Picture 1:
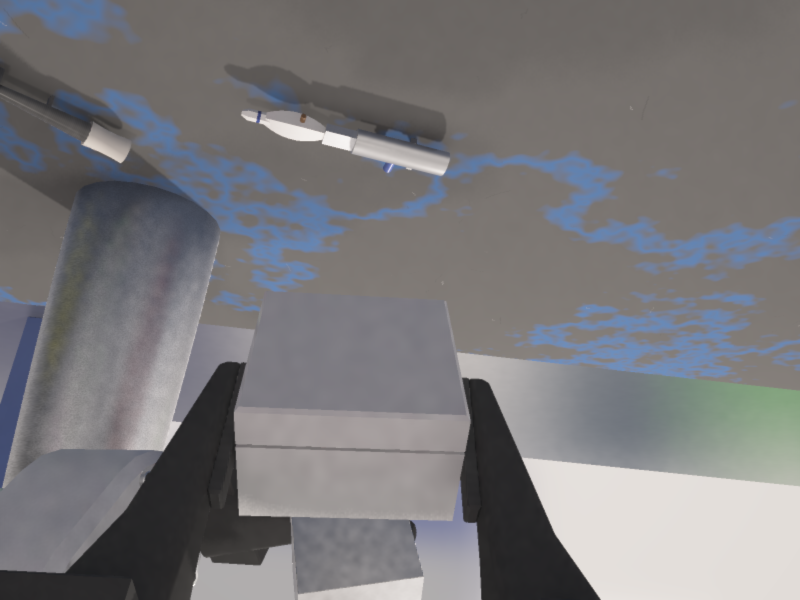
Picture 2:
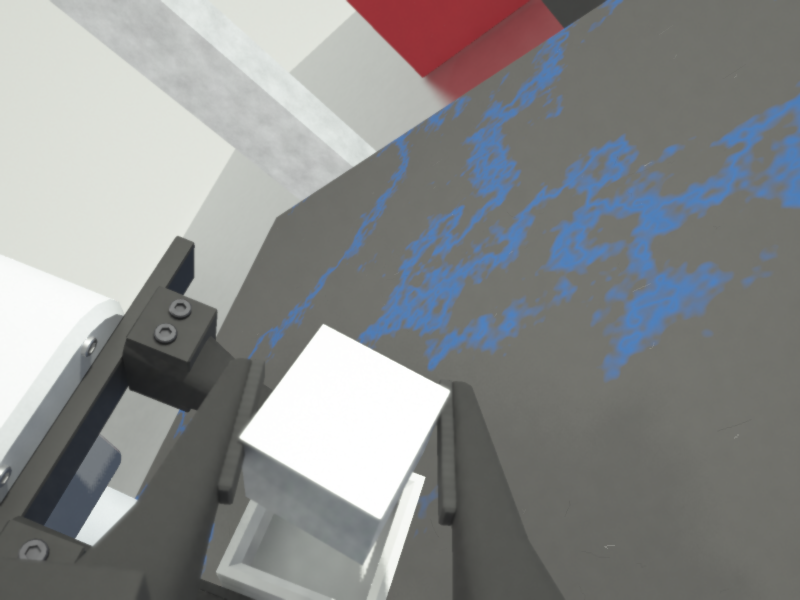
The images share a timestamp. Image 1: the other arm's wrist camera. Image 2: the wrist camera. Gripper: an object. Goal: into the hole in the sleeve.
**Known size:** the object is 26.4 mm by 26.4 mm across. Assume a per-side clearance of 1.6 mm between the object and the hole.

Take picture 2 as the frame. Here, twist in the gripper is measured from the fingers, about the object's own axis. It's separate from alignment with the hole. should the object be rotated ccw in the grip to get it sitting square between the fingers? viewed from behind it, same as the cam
yes
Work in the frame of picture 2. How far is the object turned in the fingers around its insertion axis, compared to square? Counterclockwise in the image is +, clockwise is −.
-24°
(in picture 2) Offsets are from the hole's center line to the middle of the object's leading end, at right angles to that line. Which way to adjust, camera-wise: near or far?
Near.
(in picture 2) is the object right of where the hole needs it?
yes
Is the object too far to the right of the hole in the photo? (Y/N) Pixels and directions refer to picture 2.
Y
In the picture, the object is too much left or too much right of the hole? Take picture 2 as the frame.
Too much right
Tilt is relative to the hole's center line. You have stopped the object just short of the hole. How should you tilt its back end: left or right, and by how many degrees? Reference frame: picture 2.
Left, 2°
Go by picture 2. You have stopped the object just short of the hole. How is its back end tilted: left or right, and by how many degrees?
Right, 2°
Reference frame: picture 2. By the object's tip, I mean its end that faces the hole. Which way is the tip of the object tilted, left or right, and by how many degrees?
Left, 2 degrees
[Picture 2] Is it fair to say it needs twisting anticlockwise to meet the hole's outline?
Yes
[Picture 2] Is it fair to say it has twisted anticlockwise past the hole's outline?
No
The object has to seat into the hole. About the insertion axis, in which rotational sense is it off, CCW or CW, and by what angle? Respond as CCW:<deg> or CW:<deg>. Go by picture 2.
CW:9
